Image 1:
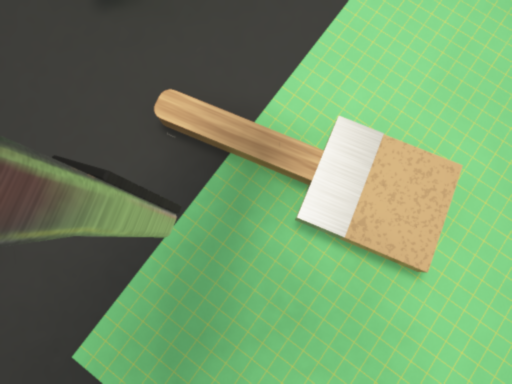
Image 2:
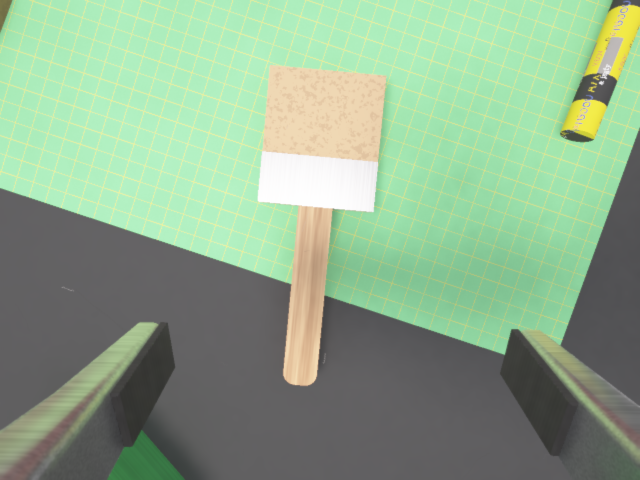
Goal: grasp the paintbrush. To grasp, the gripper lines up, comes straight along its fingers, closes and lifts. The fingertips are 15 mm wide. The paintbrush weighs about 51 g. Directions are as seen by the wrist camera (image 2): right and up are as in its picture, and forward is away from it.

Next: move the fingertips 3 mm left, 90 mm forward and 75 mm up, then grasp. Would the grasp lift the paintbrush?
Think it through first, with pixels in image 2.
Open fingertips: (237, 146) and (408, 149)
Their height above the table: 18 mm
Way in: clear.
Between the pads: nothing. They close 3 mm short of it.
Answer: No

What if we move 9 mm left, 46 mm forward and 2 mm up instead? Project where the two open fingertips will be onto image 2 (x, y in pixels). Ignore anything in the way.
(197, 305) and (421, 309)

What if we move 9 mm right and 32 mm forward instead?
(235, 318) and (483, 322)

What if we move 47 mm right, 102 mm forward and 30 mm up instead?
(334, 236) and (495, 238)

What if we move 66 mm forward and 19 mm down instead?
(232, 344) and (429, 348)
